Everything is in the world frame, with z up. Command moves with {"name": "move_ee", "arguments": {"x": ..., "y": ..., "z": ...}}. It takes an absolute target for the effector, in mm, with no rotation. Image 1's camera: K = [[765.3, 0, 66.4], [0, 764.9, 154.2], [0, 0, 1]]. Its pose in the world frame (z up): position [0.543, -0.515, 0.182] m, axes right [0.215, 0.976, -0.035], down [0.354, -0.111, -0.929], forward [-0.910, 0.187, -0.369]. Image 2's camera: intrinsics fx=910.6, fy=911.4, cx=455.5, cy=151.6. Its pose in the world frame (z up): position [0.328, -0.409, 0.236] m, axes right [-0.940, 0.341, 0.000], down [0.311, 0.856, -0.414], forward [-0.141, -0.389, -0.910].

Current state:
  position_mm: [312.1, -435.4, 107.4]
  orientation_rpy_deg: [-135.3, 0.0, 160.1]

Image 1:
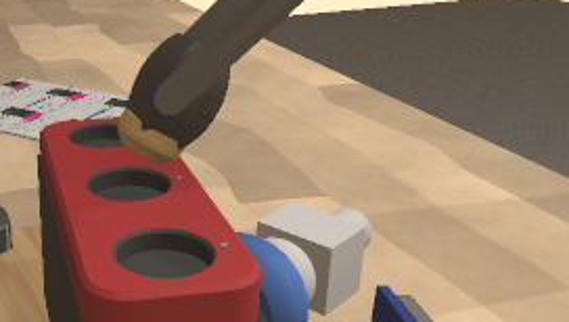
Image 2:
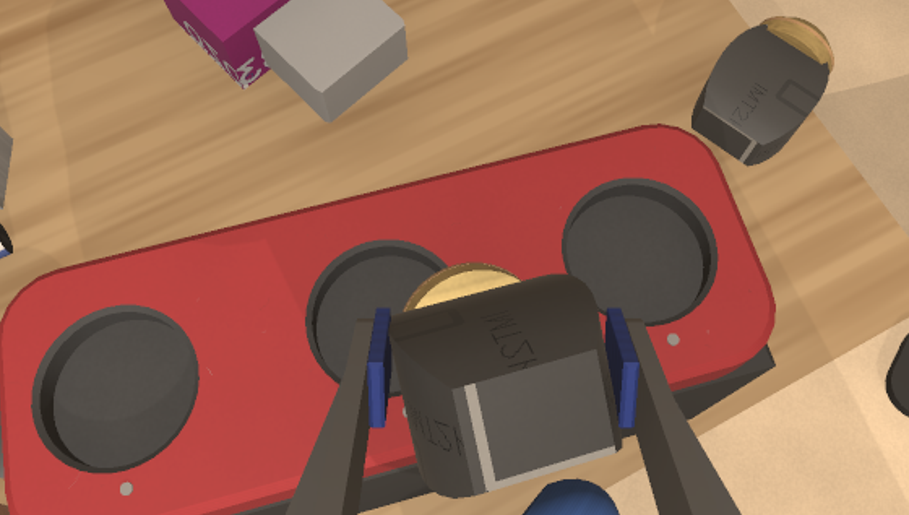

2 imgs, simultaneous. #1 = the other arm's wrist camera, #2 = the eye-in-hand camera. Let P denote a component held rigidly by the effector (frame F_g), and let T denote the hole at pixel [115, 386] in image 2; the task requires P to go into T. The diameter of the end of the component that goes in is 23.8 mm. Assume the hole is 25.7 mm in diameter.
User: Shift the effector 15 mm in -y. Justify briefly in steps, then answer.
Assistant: Now at [312.1, -435.4, 107.4]
Move by [0.0, -15.0, 0.0]
x: 312.1 + 0.0 = 312.1
y: -435.4 - 15.0 = -450.4
z: 107.4 + 0.0 = 107.4
=> {"name": "move_ee", "arguments": {"x": 312.1, "y": -450.4, "z": 107.4}}

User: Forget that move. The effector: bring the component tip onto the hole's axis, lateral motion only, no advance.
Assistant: {"name": "move_ee", "arguments": {"x": 369.6, "y": -447.4, "z": 107.4}}
